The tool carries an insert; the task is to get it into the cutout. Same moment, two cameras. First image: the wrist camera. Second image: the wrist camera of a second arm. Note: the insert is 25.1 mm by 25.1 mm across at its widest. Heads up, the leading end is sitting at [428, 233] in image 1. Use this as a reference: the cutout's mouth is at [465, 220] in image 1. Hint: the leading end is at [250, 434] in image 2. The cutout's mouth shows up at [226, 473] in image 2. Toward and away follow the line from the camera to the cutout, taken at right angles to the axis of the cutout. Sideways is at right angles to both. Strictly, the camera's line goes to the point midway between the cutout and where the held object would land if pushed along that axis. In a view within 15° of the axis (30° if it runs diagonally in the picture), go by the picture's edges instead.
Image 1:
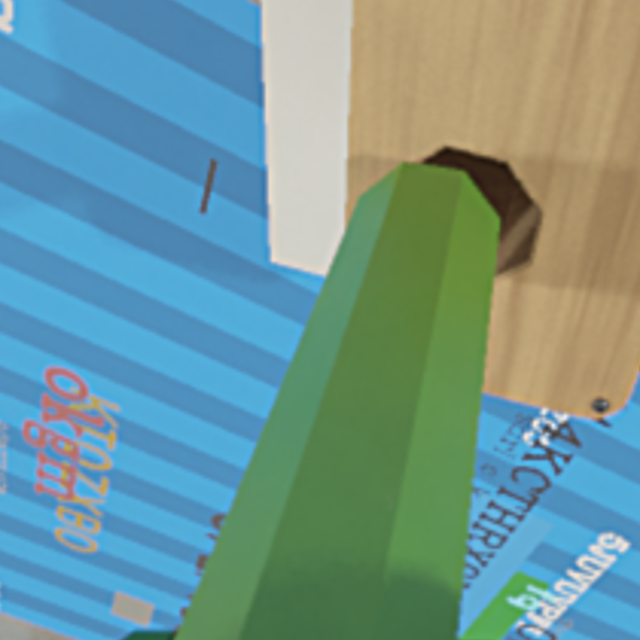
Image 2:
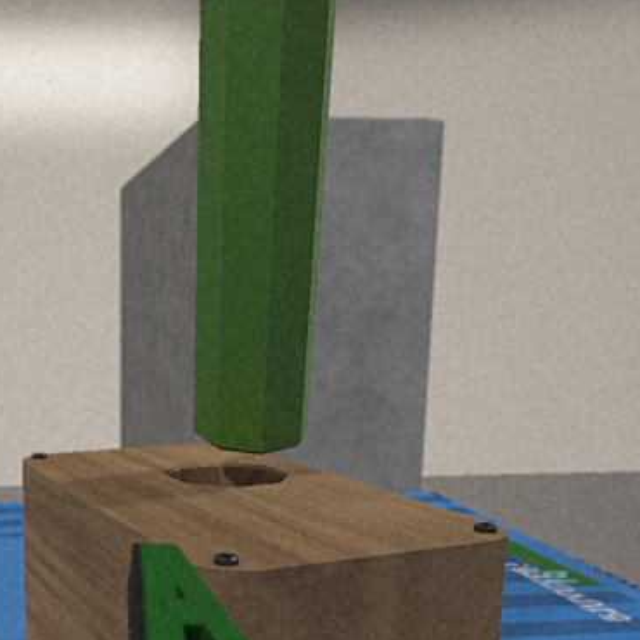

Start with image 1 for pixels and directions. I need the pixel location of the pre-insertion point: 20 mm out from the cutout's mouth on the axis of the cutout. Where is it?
[442, 283]
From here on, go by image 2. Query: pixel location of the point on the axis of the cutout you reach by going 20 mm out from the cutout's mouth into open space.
[228, 390]
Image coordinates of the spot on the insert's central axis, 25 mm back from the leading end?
[254, 332]
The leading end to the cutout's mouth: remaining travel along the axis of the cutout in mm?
9.6 mm
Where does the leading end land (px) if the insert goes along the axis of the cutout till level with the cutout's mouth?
[249, 473]
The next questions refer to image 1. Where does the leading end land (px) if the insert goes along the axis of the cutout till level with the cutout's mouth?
[439, 205]
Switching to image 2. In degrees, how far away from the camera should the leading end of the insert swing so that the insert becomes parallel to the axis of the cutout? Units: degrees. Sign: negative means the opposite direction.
-13
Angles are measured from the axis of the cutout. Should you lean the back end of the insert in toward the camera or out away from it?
away
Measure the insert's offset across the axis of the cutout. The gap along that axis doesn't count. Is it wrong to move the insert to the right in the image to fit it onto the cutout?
Yes
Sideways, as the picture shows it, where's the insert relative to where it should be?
Too far right
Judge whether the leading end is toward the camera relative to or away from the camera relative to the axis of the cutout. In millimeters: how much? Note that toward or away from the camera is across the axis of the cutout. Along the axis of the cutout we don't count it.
1.1 mm away
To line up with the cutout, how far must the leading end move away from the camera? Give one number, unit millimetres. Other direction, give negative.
-1.1
